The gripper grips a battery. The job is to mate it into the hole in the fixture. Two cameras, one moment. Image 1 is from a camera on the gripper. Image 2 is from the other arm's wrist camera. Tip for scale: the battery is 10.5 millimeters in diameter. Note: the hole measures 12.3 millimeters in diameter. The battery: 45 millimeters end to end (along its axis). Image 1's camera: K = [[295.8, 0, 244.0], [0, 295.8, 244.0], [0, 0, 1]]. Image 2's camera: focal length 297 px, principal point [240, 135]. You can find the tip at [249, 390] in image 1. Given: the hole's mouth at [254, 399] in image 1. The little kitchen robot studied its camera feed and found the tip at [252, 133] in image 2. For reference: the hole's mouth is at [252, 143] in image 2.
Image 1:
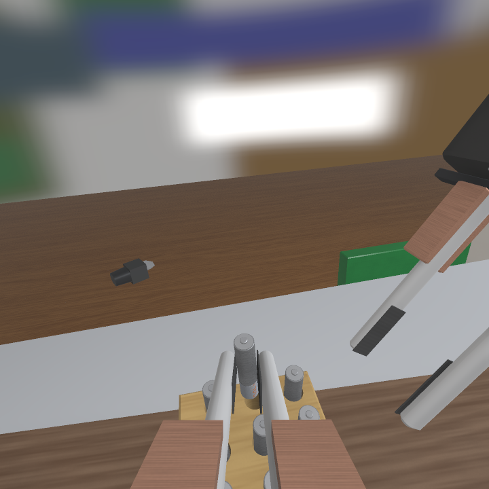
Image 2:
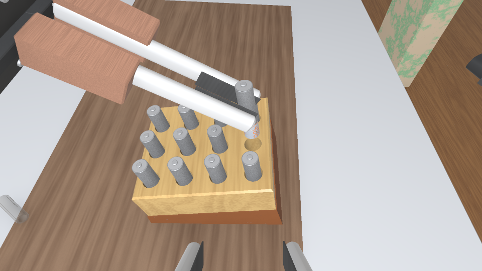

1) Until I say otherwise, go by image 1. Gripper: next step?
Move the battery 2.6 mm to the right. Then push it straight in.
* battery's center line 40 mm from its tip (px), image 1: [244, 346]
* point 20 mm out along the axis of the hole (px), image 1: [253, 379]
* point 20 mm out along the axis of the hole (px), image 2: [249, 126]
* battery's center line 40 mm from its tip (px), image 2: [244, 90]
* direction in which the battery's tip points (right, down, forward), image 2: [0.14, 0.62, 0.77]
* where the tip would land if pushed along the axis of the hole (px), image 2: [253, 140]
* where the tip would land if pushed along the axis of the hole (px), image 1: [250, 399]
